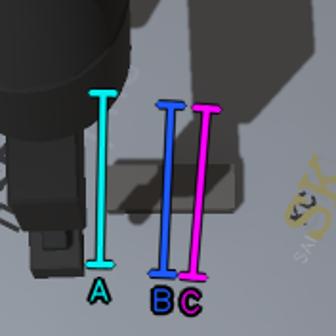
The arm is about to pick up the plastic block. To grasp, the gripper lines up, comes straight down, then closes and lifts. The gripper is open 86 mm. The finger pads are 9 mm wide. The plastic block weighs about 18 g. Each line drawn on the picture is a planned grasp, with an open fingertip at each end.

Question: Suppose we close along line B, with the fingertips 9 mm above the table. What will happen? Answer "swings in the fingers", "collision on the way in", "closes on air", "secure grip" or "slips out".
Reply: secure grip
